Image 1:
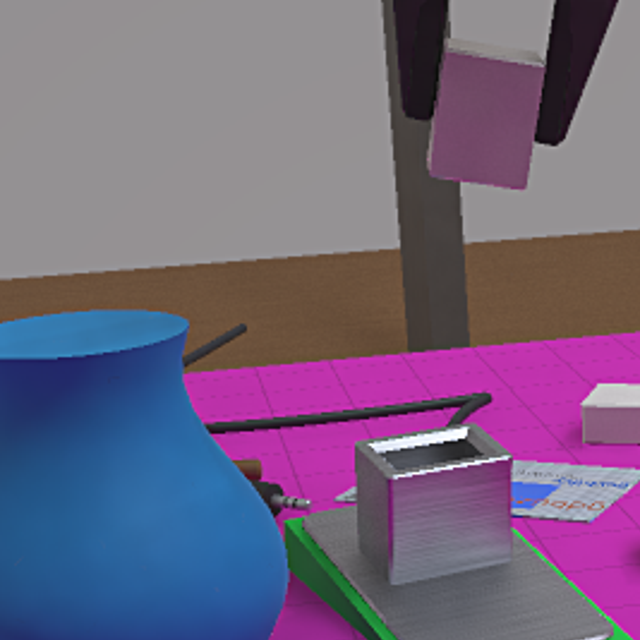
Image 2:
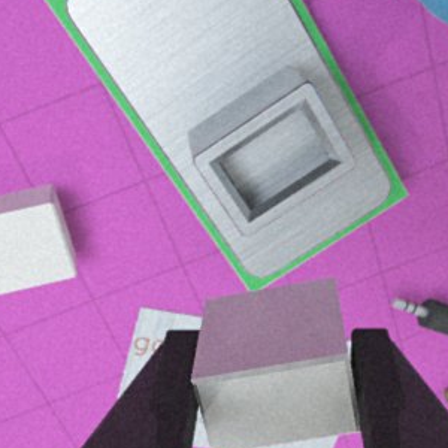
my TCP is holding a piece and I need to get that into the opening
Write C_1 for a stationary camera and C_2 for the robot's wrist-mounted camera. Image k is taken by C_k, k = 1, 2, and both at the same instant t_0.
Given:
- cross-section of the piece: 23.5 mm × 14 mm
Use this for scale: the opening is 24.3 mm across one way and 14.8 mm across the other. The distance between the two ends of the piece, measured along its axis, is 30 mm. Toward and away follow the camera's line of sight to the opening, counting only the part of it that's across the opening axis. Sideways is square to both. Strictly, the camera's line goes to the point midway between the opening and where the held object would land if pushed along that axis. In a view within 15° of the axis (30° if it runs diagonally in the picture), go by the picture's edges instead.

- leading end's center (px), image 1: (475,177)
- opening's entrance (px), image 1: (433,448)
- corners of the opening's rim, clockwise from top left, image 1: (377,445), (464,431), (488,451), (399,466)
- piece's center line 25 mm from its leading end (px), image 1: (491,71)
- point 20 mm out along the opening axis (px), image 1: (431,374)
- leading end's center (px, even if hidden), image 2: (277,320)
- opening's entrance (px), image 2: (276,162)
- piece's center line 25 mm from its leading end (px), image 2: (277,391)
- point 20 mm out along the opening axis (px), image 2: (288,183)
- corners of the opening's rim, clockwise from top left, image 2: (219,165), (302,109), (332,160), (251,213)
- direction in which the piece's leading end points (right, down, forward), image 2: [0.01, -0.48, 0.88]
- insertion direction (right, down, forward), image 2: [-0.14, -0.45, 0.88]
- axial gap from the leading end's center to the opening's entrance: 66.3 mm
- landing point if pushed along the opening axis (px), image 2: (239,213)
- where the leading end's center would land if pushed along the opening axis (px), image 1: (476,431)
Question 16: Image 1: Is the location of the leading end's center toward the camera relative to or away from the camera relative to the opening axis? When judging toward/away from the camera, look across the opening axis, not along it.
away
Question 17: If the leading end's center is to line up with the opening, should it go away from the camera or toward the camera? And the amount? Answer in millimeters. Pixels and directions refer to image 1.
toward, 11.1 mm
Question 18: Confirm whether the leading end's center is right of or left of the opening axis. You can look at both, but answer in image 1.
right
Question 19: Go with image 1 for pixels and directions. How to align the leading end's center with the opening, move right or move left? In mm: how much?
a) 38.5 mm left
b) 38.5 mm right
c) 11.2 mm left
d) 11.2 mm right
c
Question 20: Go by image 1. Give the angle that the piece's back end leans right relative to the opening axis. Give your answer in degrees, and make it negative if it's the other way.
8
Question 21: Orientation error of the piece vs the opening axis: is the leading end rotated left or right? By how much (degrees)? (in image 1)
left, 8 degrees
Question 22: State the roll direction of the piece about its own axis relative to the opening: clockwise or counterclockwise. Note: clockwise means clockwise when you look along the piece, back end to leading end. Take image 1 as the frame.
clockwise
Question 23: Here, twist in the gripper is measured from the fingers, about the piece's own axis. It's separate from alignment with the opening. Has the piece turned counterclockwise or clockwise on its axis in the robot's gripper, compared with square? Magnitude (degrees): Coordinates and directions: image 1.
counterclockwise, 10 degrees
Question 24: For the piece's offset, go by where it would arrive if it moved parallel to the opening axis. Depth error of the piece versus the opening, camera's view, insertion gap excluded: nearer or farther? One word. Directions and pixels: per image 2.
farther
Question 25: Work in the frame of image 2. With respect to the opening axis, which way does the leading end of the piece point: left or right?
right
